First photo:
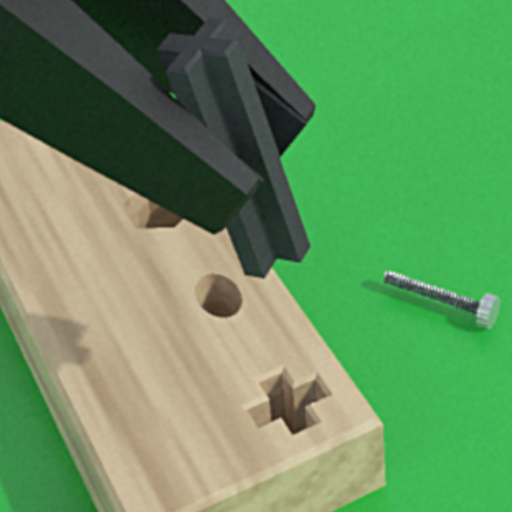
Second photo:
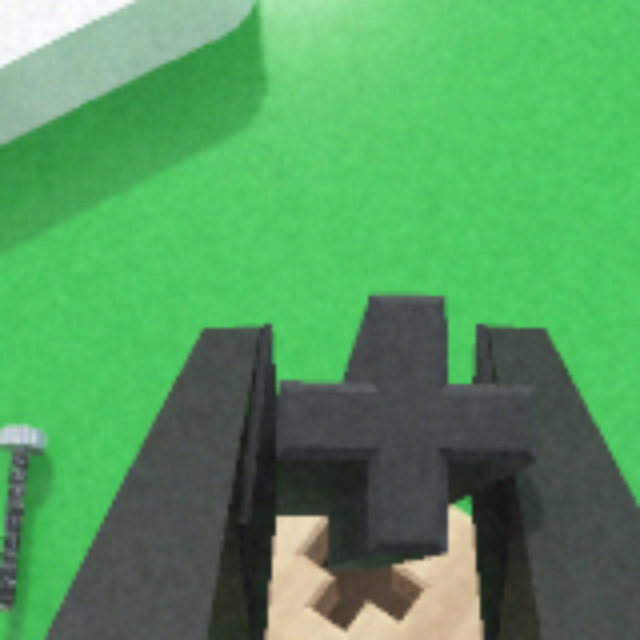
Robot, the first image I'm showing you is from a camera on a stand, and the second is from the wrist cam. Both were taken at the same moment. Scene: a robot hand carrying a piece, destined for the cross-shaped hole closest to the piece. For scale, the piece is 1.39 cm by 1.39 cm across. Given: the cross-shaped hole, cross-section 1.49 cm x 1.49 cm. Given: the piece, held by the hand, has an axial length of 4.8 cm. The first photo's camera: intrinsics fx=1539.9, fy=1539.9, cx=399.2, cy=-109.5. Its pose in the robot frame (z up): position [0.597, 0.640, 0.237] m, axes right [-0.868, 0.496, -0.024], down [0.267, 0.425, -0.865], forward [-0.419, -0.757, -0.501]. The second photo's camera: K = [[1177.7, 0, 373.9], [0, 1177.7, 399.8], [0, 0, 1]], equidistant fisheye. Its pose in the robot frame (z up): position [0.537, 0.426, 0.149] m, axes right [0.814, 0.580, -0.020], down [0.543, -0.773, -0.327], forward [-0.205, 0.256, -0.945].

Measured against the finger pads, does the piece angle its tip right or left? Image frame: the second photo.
left
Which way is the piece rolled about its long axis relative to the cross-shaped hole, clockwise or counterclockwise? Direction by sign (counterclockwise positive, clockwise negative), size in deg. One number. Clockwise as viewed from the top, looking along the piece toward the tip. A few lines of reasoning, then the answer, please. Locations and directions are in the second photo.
Across its tip, its midline runs from (282, 493) to (418, 495)
Matched to the cross-shaped hole, that would run from (295, 454) to (406, 534)
So it's rolled about 35° counterclockwise
So: 35
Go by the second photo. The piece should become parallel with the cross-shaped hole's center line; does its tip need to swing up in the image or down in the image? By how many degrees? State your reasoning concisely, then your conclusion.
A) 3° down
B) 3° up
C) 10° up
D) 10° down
Tip at (350, 494)
30 mm back along its center line: (379, 458)
If it were straight, that would be at (333, 384)
The difference has a component of 71.4 px down in the image
At about 13.97 px/mm, that's 71.4 / 13.97 = 5.1 mm
Its top leans asin(5.1 / 30) = 10° that way, so its tip points up in the image
So: D
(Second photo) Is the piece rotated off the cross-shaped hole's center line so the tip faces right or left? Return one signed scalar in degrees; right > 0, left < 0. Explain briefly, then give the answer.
Tip at (350, 494)
30 mm back along its center line: (379, 458)
If it were straight, that would be at (333, 384)
The difference has a component of 45.7 px right
At about 14.68 px/mm, that's 45.7 / 14.68 = 3.1 mm
Its top leans asin(3.1 / 30) = 6° that way, so its tip points left
So: -6
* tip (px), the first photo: (273, 251)
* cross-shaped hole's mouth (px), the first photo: (286, 400)
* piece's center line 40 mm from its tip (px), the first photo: (210, 80)
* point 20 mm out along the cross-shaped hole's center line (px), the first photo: (280, 325)
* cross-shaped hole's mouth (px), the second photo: (363, 571)
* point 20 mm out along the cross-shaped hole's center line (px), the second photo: (357, 536)
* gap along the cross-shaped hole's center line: 38.3 mm
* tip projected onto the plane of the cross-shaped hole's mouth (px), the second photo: (362, 571)
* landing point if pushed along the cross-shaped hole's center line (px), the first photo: (286, 399)
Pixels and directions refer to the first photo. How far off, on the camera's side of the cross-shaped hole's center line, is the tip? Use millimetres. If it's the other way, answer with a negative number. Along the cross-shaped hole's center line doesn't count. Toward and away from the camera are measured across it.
0.0
